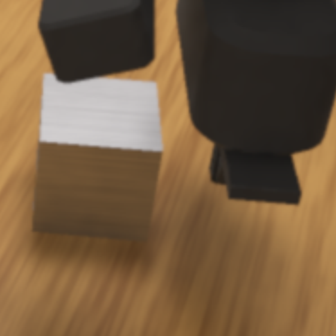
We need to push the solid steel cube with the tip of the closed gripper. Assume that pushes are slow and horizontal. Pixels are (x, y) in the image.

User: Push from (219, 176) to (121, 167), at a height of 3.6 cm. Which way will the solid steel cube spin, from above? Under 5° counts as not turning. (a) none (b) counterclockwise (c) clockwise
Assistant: c
